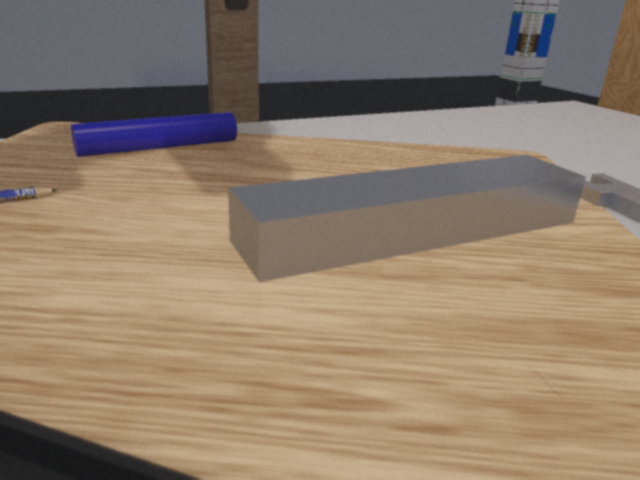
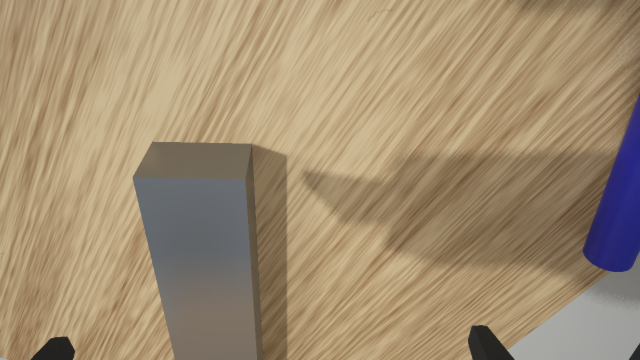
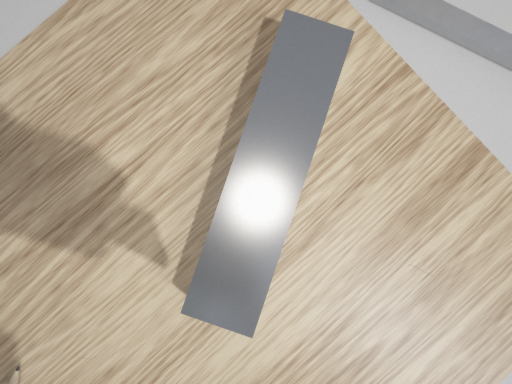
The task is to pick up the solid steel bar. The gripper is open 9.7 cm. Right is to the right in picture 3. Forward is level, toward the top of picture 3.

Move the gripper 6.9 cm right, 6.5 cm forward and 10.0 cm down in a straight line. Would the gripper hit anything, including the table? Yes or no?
No
